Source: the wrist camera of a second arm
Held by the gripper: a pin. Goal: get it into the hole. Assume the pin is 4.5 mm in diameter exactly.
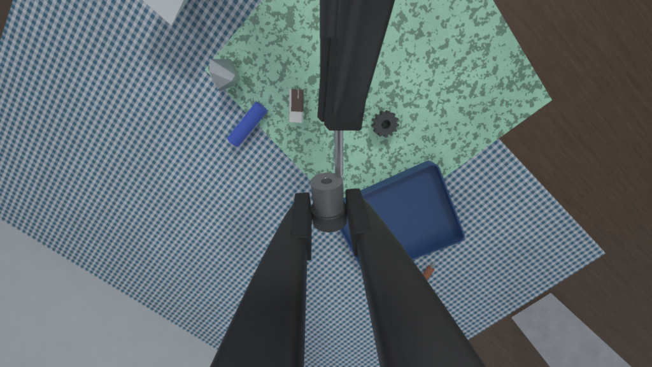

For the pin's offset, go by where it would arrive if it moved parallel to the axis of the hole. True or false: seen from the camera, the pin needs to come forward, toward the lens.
True

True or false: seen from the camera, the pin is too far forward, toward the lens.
False

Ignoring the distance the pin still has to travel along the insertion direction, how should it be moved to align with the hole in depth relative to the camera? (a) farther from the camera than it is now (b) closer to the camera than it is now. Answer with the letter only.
b

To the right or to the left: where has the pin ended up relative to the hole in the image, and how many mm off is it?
To the right, 6.9 mm

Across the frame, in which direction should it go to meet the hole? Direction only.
left

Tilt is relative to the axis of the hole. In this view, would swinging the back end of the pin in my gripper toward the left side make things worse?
No
